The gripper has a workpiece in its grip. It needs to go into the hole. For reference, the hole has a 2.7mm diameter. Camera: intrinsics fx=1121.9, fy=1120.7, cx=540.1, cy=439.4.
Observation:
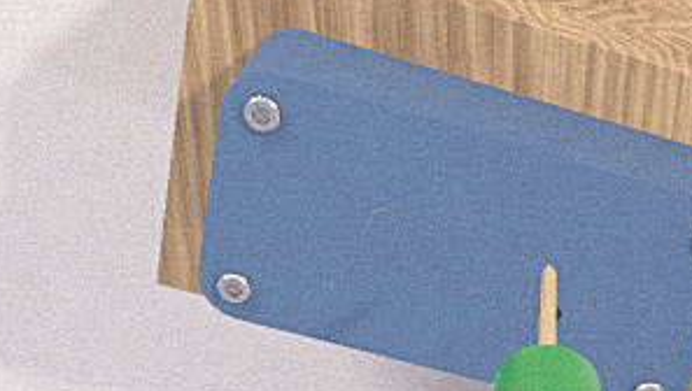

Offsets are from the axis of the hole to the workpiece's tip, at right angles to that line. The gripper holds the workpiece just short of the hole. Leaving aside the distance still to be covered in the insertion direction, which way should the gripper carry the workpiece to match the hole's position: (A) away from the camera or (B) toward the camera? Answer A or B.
A
